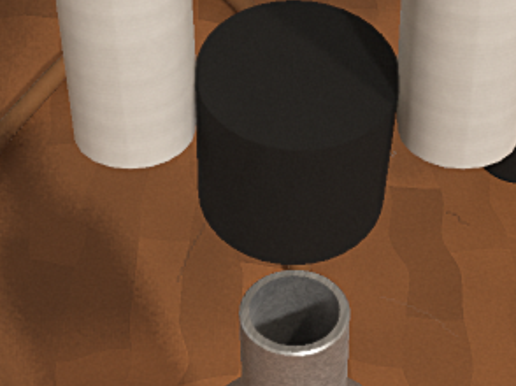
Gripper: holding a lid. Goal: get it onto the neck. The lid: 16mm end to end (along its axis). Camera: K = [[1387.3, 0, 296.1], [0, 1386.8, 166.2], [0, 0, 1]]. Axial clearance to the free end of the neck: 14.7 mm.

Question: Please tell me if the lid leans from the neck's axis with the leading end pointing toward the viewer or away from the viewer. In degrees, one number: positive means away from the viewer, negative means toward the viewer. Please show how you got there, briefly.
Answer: If it were straight, the lid would be seen about 45° from end-on
It's seen about 38° from end-on
Its top leans 45 - 38 = 7° toward the viewer, so its leading end points away from the viewer
Answer: 7

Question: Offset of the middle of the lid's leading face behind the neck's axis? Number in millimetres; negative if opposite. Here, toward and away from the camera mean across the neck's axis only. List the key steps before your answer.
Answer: Leading end at (291, 191), neck at (294, 310)
Gap along the axis ≈ 14.7 mm
Pushed straight on, it lands at (291, 294)
Its miss has a component of 15.1 px away from the viewer
Scale that way ≈ 7.73 px/mm
Offset = 15.1 / 7.73 = 2.0 mm
Answer: 2.0

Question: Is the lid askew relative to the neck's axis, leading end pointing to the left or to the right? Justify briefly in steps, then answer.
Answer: Leading end at (291, 191)
10 mm back along its center line: (295, 119)
If it were straight, that would be at (291, 110)
The difference has a component of 4.1 px to the right
At about 11.48 px/mm, that's 4.1 / 11.48 = 0.4 mm
Its top leans asin(0.4 / 10) = 2° that way, so its leading end points to the left
Answer: Left
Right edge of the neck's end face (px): (350, 310)
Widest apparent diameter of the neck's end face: 111 px
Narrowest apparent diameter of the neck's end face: 85 px
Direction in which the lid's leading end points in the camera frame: [-0.04, 0.63, 0.77]
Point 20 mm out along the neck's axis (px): (294, 164)
